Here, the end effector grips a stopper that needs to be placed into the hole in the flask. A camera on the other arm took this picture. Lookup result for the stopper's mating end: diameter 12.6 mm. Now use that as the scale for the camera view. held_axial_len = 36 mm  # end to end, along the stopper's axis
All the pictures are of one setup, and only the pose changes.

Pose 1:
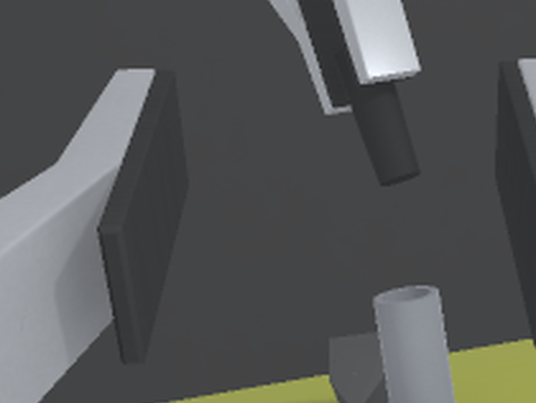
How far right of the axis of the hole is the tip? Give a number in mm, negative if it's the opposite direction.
+3.1
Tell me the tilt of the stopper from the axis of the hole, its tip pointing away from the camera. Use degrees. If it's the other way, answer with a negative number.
-16.6
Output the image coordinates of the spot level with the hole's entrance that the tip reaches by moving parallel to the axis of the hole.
(418, 296)

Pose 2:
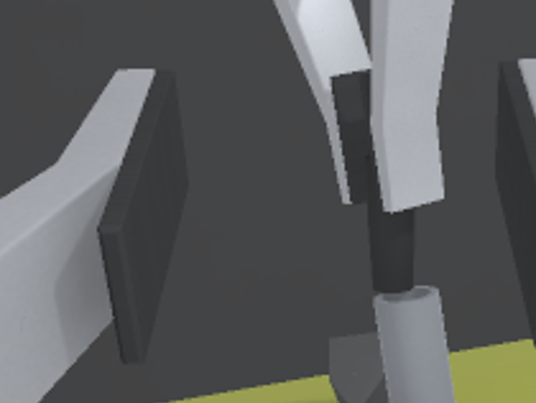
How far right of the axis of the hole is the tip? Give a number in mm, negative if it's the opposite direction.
-3.1
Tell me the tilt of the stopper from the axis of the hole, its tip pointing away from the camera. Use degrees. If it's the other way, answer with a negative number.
+5.4
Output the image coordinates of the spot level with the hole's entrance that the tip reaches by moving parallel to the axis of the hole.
(393, 290)

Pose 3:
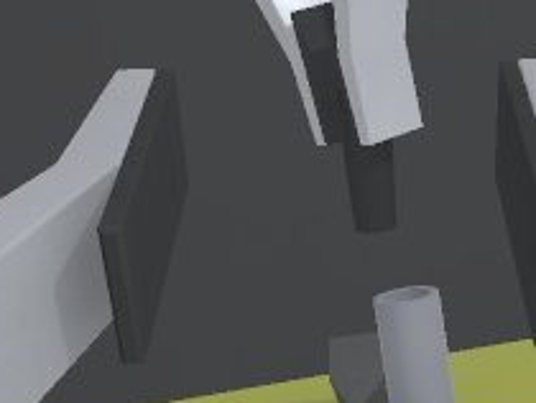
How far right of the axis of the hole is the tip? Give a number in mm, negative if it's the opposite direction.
-5.1
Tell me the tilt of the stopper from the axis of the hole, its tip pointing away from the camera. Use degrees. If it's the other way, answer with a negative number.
+5.3
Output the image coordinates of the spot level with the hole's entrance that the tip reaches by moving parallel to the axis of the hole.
(387, 300)

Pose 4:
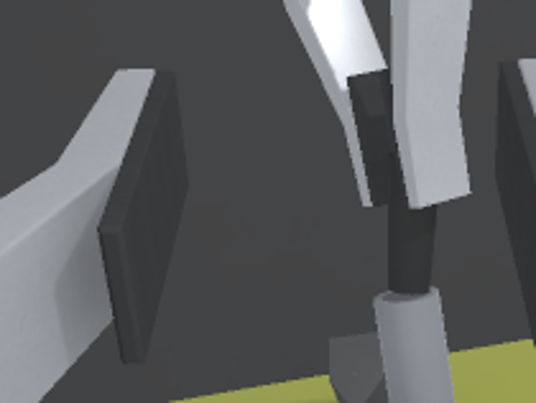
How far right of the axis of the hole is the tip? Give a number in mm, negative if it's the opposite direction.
+1.1
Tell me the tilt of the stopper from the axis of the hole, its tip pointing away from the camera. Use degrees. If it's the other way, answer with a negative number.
+5.3
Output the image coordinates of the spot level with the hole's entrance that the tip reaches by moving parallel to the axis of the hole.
(409, 293)

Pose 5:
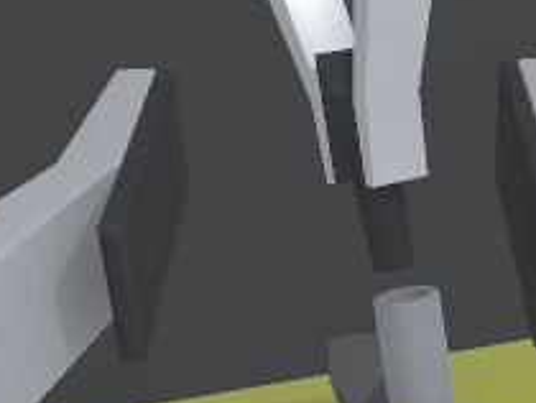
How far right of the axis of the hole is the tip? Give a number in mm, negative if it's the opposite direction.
-1.9
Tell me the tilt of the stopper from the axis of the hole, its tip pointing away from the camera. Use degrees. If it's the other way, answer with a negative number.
-4.5
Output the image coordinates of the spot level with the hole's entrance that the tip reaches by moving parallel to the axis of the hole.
(398, 294)

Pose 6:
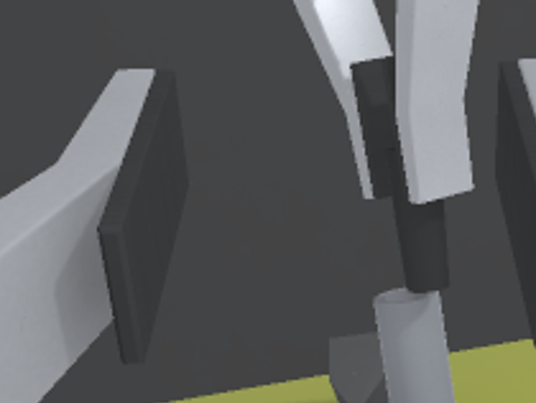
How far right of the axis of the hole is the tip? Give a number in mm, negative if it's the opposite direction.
+6.0
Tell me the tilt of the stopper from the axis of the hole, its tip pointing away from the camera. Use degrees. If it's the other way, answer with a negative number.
-0.8
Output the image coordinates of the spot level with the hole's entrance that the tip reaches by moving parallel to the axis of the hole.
(430, 301)

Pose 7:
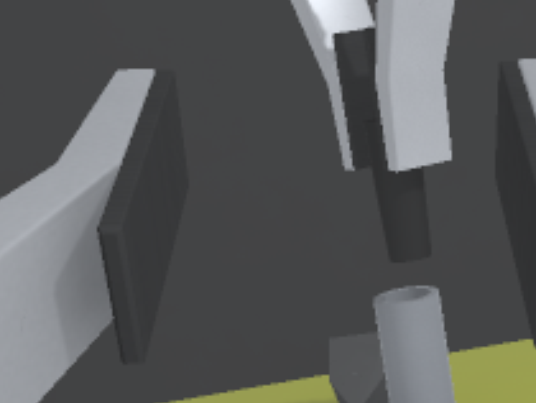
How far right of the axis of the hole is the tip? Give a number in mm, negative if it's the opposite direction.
+2.7
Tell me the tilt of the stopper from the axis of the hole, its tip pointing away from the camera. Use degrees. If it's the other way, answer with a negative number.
0.0
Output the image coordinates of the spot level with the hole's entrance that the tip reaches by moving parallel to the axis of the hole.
(417, 300)
